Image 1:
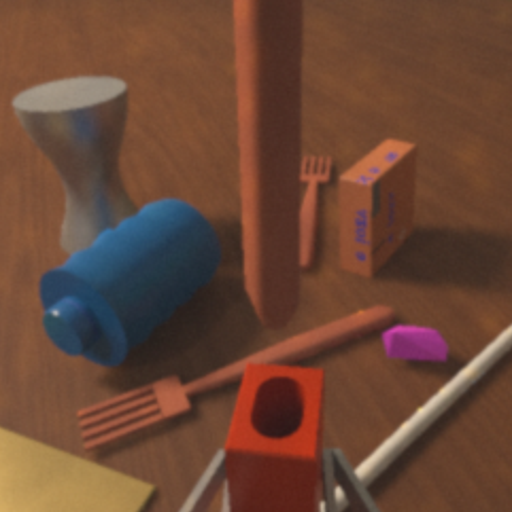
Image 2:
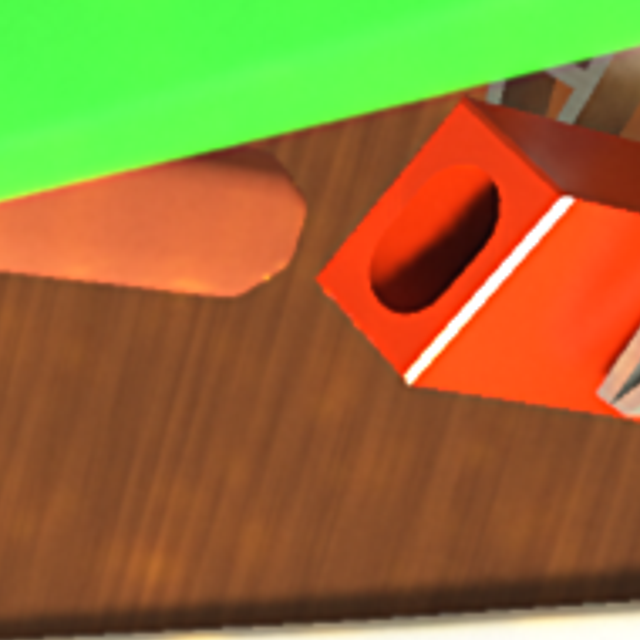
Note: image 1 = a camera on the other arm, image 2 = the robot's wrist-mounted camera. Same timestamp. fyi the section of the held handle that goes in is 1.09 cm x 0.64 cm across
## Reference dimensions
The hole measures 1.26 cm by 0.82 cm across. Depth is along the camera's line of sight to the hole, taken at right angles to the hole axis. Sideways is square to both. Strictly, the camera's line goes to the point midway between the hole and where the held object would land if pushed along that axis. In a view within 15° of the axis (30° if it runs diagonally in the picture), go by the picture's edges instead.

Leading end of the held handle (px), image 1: (272, 315)
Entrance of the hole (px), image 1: (278, 405)
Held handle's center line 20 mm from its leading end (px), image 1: (270, 192)
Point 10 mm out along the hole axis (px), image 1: (277, 358)
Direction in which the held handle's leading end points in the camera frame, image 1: [0.00, 0.90, 0.44]
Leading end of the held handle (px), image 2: (280, 229)
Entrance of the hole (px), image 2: (432, 240)
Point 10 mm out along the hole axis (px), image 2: (348, 223)
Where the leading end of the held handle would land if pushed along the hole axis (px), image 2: (429, 259)
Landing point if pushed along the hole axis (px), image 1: (274, 399)
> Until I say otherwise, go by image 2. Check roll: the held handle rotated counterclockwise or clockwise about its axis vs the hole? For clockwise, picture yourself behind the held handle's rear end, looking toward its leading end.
Counterclockwise
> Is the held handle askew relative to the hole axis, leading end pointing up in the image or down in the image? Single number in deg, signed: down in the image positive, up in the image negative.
-2.4
